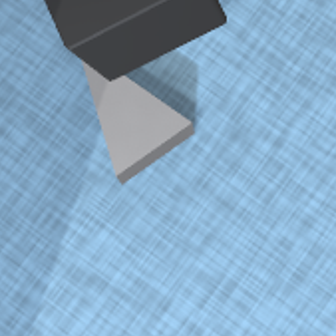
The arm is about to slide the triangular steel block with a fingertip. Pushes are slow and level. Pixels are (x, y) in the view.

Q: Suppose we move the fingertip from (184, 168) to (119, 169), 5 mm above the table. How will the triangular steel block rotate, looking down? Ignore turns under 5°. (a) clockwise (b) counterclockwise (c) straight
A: a
